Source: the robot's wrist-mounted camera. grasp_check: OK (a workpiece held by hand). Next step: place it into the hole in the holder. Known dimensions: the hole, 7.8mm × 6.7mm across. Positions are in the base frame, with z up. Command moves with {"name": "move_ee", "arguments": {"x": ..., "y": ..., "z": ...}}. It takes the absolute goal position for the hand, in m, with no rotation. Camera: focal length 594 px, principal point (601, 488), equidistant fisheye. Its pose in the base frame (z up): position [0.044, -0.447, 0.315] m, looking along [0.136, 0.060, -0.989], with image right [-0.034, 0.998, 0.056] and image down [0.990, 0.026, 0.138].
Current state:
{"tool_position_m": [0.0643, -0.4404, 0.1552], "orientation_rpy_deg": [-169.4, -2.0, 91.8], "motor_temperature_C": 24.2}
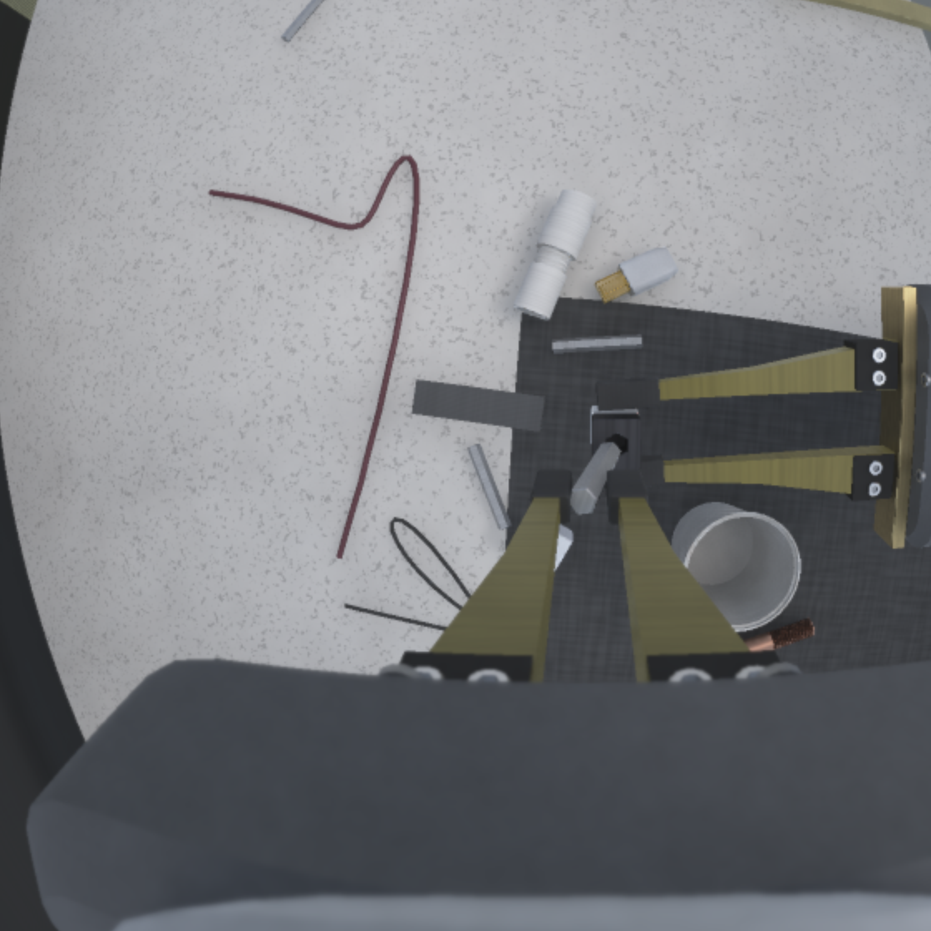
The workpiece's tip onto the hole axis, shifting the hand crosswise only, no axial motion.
{"name": "move_ee", "arguments": {"x": 0.0630, "y": -0.4381, "z": 0.1555}}
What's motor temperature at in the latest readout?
24.2 C
